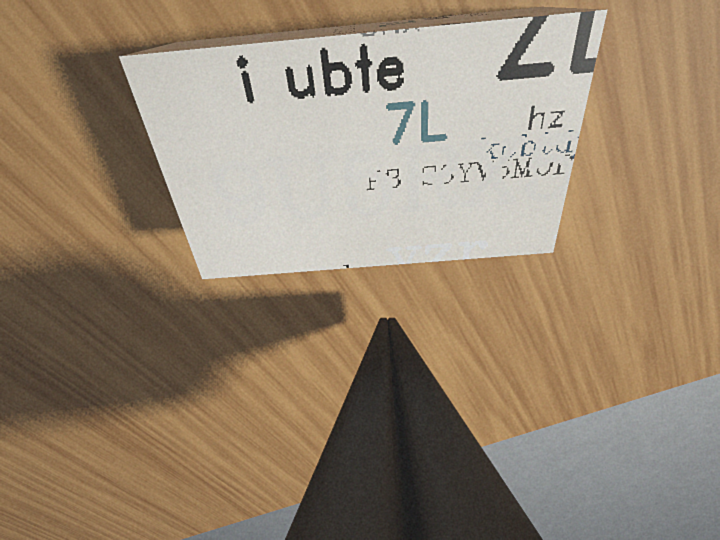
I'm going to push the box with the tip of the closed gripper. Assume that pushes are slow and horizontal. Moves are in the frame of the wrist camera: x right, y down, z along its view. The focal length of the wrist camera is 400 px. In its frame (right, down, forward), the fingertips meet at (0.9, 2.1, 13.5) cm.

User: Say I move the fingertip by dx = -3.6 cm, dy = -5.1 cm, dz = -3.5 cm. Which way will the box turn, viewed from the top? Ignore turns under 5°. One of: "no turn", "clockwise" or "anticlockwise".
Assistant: clockwise
